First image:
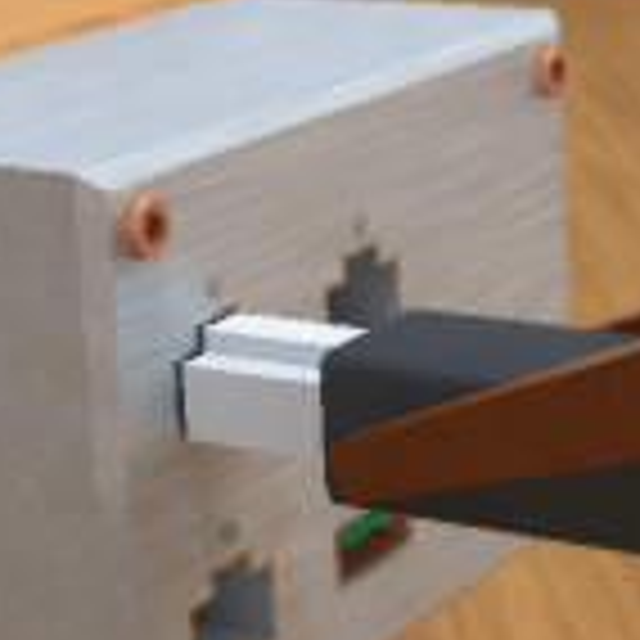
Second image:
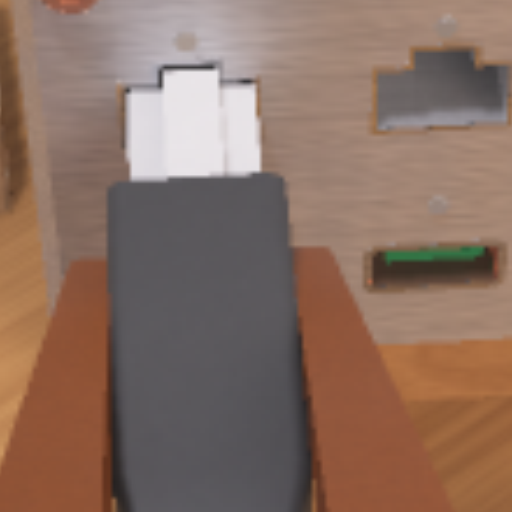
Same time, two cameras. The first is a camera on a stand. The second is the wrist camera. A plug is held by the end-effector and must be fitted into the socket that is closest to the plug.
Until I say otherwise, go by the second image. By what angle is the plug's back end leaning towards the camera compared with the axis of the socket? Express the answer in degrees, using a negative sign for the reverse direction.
0
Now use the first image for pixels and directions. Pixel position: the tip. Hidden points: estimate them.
[221, 382]
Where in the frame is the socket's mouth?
[219, 381]
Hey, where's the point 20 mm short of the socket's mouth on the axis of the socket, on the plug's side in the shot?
[418, 410]
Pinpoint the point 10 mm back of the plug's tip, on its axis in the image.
[319, 396]
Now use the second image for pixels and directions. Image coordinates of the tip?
[192, 113]
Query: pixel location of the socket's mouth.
[190, 111]
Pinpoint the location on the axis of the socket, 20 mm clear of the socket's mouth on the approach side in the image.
[198, 265]
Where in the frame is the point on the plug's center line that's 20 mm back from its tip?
[200, 267]
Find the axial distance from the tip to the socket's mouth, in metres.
0.000
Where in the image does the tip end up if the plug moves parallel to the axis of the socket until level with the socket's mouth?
[192, 112]
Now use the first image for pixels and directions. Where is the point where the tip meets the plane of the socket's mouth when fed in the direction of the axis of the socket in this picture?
[220, 382]
